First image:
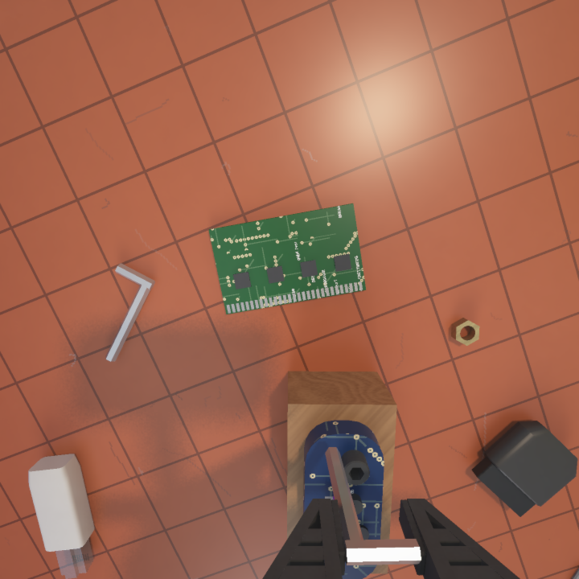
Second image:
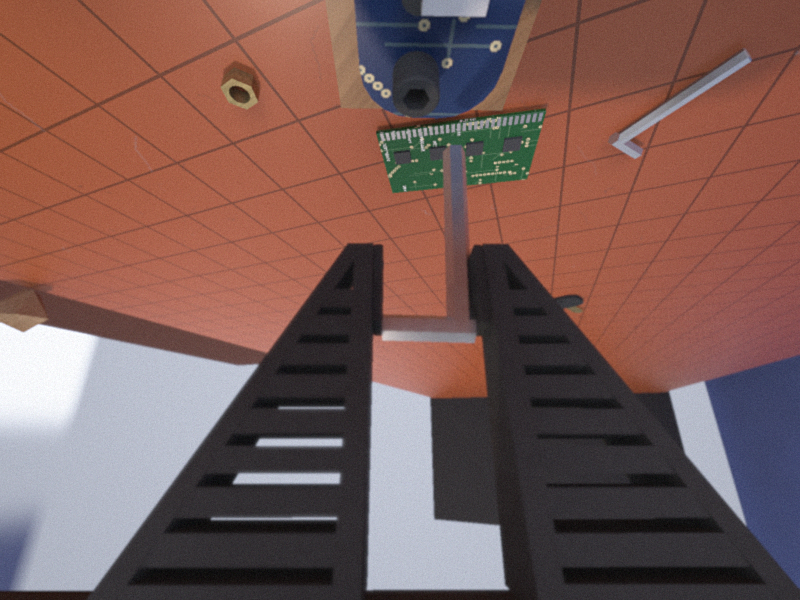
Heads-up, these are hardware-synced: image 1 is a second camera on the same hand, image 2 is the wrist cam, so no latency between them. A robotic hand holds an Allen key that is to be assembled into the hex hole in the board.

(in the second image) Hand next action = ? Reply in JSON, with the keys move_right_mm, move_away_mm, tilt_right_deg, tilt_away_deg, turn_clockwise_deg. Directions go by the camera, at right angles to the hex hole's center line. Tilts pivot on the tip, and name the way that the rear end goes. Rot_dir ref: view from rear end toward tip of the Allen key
{"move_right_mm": -6.7, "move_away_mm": -10.6, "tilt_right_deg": 2, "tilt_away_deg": -1, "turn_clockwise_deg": 0}
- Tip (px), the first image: (332,452)
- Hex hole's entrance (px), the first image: (356,473)
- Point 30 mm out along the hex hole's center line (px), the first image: (377,550)
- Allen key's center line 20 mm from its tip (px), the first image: (342,496)
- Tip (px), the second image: (453,151)
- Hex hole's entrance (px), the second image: (416,99)
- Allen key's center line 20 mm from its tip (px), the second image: (456,236)
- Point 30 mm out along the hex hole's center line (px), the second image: (420,244)
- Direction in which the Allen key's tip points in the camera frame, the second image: [0.03, -0.94, 0.33]
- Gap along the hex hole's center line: 3.0 mm
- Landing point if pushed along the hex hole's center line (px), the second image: (453,139)
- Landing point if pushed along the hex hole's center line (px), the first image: (331,447)
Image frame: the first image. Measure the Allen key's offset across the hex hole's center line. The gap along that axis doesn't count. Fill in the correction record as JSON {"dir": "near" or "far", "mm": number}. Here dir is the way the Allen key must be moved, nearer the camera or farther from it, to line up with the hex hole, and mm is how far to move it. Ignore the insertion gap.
{"dir": "far", "mm": 11.1}
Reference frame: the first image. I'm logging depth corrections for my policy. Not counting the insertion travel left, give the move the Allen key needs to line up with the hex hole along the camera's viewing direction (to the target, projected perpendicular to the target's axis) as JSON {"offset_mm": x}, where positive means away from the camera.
{"offset_mm": 11.1}
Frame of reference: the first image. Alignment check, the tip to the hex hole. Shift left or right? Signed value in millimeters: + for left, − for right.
-6.0
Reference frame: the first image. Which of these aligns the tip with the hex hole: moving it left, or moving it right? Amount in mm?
6.0 mm right
